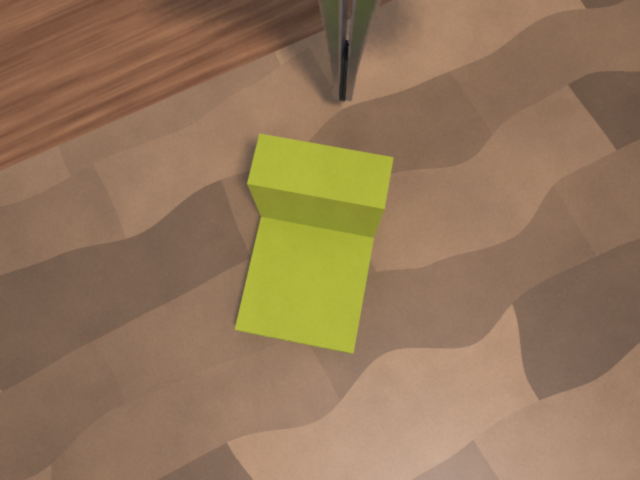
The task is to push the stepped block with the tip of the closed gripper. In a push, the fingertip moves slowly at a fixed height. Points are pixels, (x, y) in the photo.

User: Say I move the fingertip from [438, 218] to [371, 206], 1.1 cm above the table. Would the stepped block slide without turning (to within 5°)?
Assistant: No.
